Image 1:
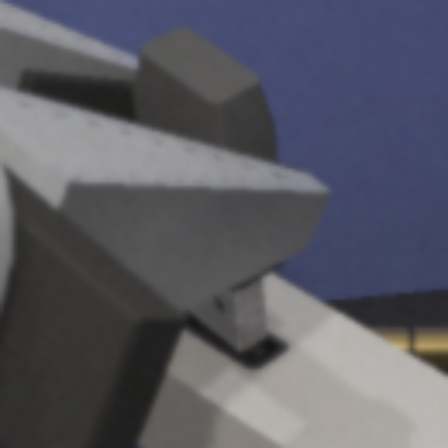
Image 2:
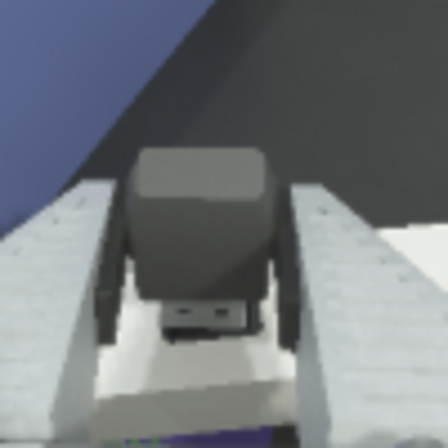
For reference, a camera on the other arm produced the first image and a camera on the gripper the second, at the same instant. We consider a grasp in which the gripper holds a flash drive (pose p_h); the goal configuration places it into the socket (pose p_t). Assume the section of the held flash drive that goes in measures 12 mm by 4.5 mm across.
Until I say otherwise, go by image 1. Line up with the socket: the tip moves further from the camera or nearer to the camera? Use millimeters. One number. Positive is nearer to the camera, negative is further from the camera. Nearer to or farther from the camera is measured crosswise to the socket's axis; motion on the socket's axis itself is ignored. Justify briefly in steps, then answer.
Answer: Image 1: tip at (224, 320), socket at (231, 333)
Image 2: tip at (203, 314), socket at (210, 318)
Let g be the gap along the axis, d the offset away from image 1's camera, and s the offset to the right in image 1
s ≈ -0.9 mm
In image 1 it looks 1.6 mm out along the axis: 0.79 g + 0.61 d = 1.6
In image 2 it looks -1.0 mm across the axis (right is positive): -0.74 d + 0.67 s = -1.0
Solving: g = 1.6 mm, d = 0.5 mm
=> 0.5
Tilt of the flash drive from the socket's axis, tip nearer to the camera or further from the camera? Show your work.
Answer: If it were straight, the flash drive would be seen about 53° from end-on
It's seen about 48° from end-on
Its back end leans 53 - 48 = 5° nearer to the camera, so its tip points further from the camera
=> further
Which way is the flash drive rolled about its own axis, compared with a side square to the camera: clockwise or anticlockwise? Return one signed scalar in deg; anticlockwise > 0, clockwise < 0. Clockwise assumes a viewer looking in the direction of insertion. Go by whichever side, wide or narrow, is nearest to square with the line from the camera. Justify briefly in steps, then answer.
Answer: Across its tip, its midline runs from (210, 329) to (238, 312)
Square to the camera, that would run from (206, 322) to (242, 319)
So it's rolled about 35° anticlockwise
=> 35
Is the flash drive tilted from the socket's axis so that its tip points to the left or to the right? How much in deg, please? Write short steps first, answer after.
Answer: Tip at (224, 320)
30 mm back along its center line: (204, 122)
If it were straight, that would be at (225, 109)
The difference has a component of 20.7 px to the left
At about 8.82 px/mm, that's 20.7 / 8.82 = 2.3 mm
Its back end leans asin(2.3 / 30) = 4° that way, so its tip points to the right
=> 4 degrees right
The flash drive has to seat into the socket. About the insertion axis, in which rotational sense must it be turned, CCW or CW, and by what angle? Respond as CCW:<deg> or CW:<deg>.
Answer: CCW:7
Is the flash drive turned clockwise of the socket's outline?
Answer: Yes.
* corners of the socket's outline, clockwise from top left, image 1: (180, 320), (209, 302), (282, 347), (253, 366)
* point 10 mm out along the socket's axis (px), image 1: (231, 268)
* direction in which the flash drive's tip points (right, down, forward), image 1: [0.05, 0.63, 0.77]
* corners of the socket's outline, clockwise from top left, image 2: (165, 306), (252, 298), (256, 329), (168, 338)
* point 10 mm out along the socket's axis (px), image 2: (209, 280)
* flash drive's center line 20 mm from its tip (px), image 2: (202, 247)
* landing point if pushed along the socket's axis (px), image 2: (204, 320)
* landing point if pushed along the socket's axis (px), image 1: (224, 331)
